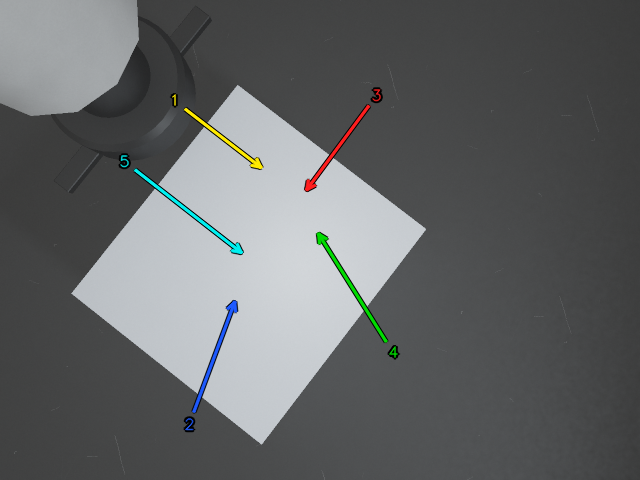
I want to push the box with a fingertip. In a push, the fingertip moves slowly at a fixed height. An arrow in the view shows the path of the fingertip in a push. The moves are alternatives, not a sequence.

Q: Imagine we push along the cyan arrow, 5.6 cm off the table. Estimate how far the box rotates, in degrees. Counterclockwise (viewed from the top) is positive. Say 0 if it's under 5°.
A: 0

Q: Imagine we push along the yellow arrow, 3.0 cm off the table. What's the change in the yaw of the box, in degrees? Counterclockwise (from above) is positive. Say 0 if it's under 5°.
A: -10

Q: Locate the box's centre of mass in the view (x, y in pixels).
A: (256, 261)
